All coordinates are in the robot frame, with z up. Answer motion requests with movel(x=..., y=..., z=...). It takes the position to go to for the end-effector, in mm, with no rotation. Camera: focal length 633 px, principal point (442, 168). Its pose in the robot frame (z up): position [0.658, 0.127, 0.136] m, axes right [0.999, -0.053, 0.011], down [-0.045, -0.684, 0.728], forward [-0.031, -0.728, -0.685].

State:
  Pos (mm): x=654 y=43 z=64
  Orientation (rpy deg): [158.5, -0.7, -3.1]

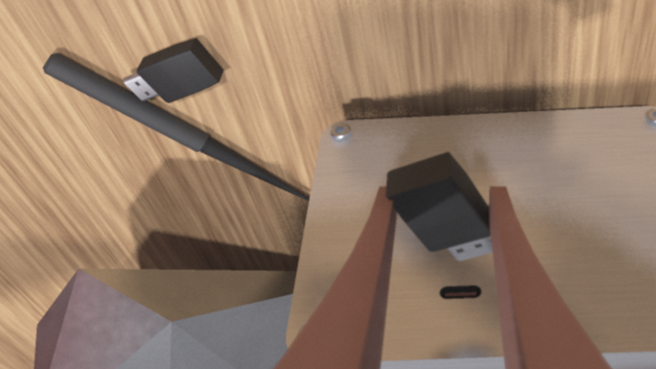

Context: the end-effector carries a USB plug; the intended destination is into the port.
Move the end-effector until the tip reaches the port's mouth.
movel(x=651, y=24, z=60)
